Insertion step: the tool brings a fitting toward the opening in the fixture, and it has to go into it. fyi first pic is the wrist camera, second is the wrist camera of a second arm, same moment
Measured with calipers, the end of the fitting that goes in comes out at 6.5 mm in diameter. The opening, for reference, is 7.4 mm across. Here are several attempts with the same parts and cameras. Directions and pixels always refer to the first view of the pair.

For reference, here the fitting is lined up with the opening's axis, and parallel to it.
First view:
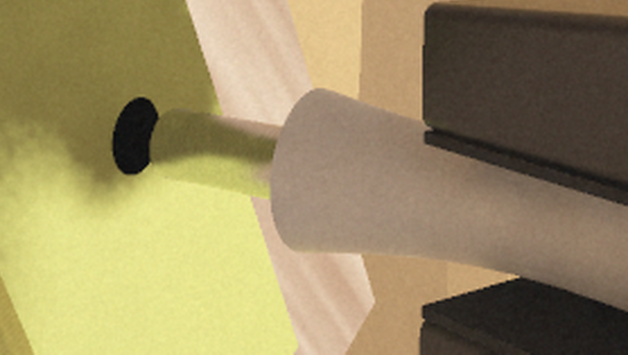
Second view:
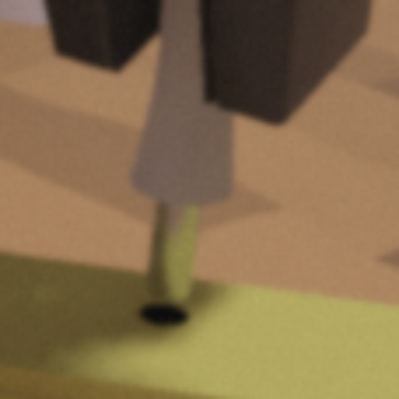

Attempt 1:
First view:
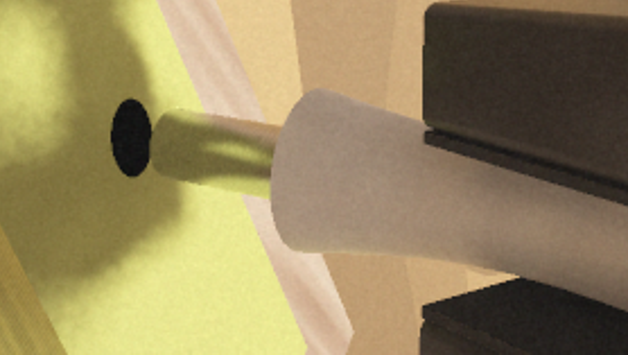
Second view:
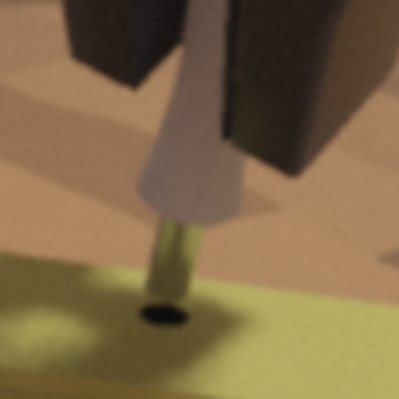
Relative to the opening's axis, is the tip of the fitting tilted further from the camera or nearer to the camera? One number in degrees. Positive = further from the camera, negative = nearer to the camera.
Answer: 5
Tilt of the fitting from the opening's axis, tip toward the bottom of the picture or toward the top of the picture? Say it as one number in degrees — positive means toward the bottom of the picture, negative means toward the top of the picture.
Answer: -11
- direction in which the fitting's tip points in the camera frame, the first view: [-0.83, -0.02, 0.56]

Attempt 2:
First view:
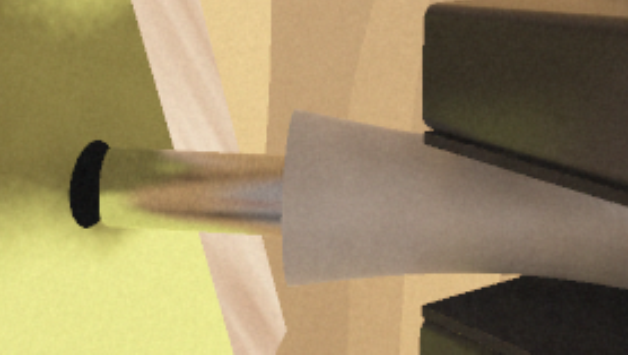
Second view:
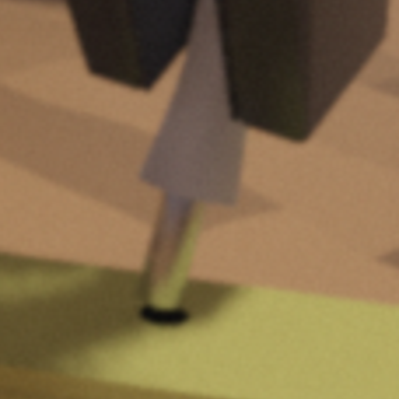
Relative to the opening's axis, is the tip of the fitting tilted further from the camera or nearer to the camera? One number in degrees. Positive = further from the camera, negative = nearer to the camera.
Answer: -16
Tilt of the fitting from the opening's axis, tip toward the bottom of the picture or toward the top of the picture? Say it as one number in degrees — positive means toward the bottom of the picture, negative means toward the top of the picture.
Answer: 6
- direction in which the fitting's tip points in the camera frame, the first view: [-0.99, -0.01, 0.17]

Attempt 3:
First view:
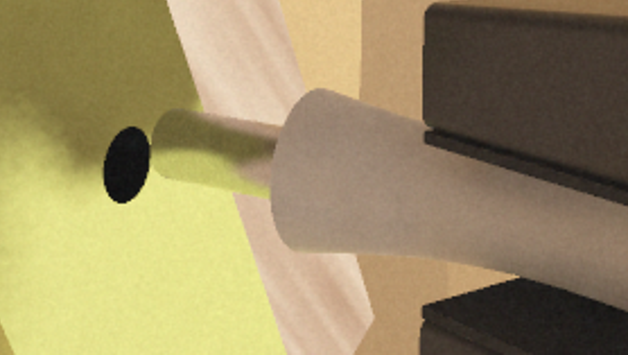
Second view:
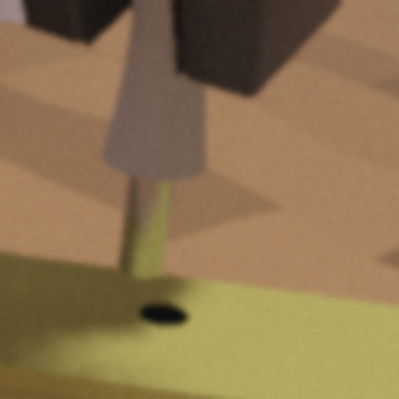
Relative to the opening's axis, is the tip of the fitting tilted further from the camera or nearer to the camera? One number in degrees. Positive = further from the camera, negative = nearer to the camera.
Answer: -1
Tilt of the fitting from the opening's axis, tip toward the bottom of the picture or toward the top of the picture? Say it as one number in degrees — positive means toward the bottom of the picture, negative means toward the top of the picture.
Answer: 0
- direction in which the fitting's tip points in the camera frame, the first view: [-0.83, -0.02, 0.56]

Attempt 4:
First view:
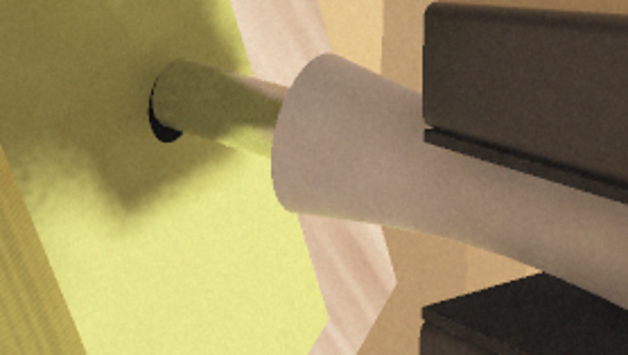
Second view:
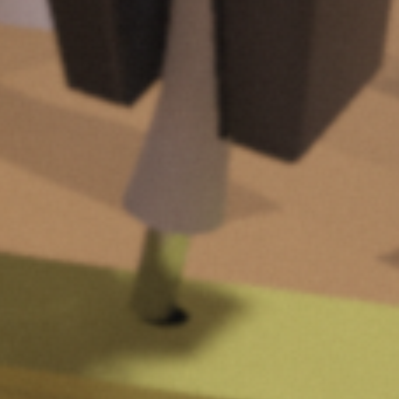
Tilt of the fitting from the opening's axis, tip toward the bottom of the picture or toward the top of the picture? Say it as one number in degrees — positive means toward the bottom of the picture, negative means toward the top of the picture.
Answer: -6
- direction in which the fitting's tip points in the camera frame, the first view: [-0.82, -0.12, 0.56]
